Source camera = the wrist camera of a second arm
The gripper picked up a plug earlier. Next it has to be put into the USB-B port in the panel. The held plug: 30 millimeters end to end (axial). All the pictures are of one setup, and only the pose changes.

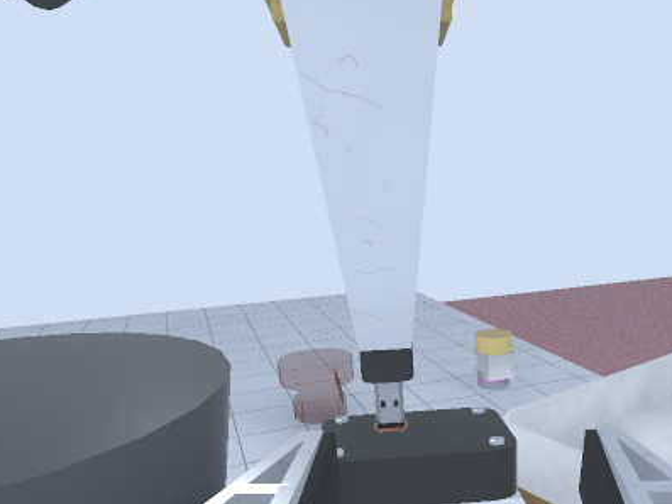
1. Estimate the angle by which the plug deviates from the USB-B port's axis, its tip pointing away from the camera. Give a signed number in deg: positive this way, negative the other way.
0
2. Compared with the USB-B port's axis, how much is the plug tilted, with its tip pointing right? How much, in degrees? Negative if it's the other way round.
0
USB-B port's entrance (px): [391, 426]
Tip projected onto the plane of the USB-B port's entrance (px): [391, 426]
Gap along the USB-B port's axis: 2.0 mm

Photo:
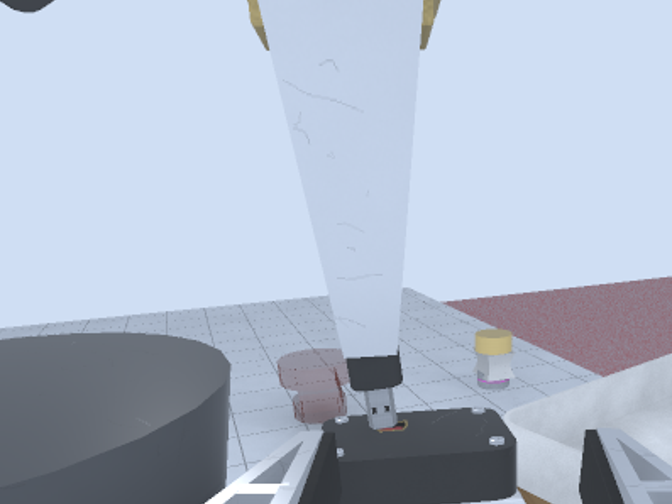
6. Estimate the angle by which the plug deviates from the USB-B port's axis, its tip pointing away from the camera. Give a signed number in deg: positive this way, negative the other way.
+4
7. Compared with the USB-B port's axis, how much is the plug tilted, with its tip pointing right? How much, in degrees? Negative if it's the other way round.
+5
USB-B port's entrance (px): [391, 426]
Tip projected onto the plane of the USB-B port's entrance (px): [383, 427]
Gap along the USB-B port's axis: 0.9 mm
